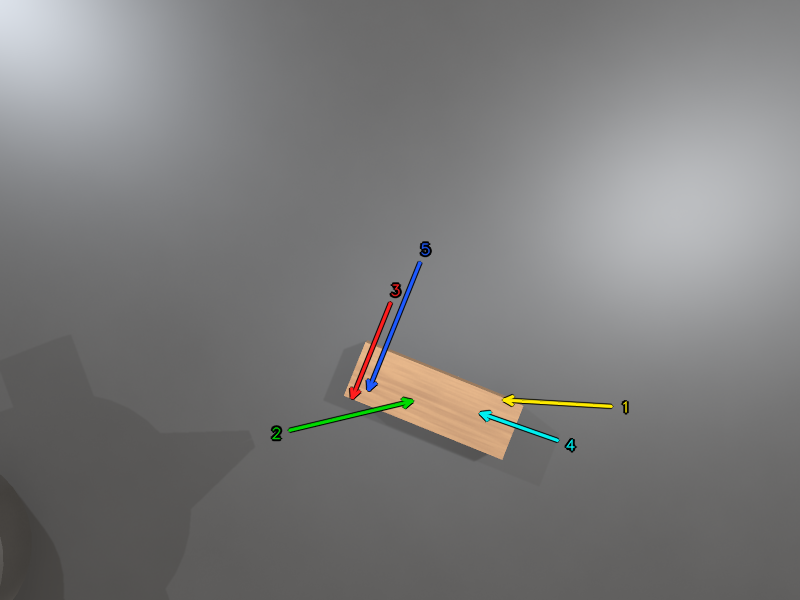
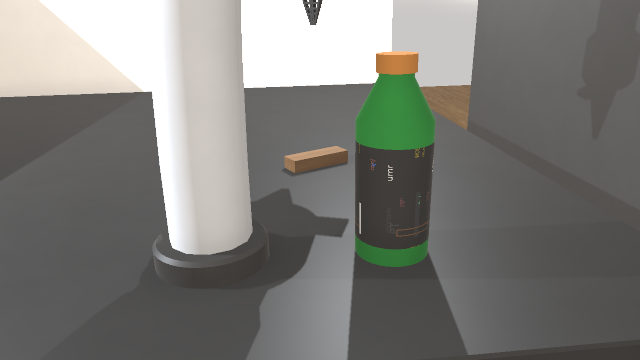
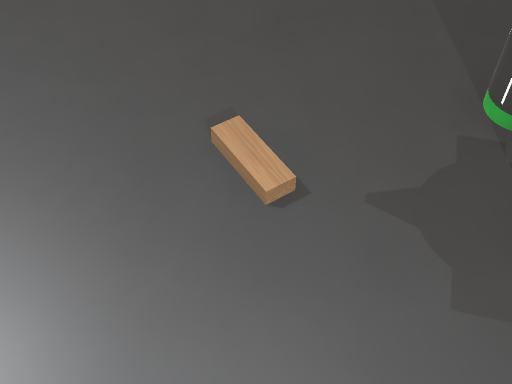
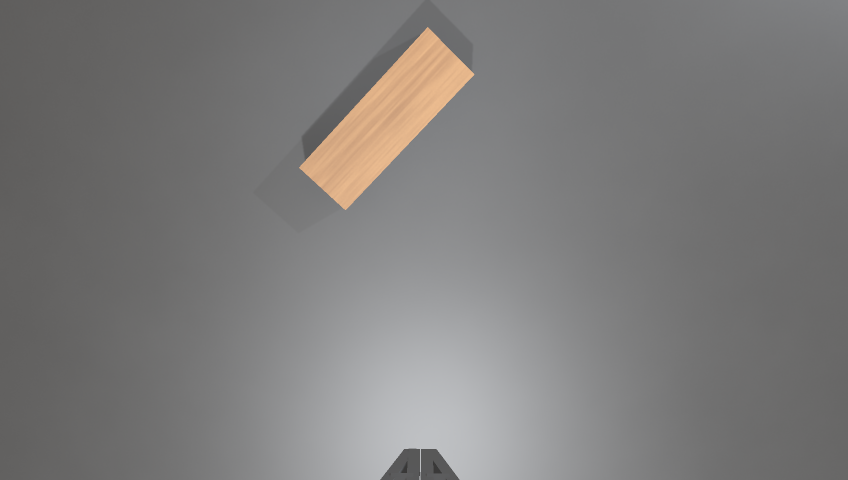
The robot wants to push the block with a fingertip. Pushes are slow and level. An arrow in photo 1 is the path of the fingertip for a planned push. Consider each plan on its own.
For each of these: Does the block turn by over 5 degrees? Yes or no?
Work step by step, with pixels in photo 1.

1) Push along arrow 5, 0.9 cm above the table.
Center of mass: [432, 397]
Path: [419, 262] to [368, 389]
Looking along the push, its line passes 3.0 cm right of the center of mass.
Pushing on the right turns it counterclockwise.
Answer: Yes

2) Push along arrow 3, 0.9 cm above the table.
Center of mass: [432, 397]
Path: [390, 303] to [352, 397]
Looking along the push, its line passes 3.6 cm right of the center of mass.
Pushing on the right turns it counterclockwise.
Answer: Yes
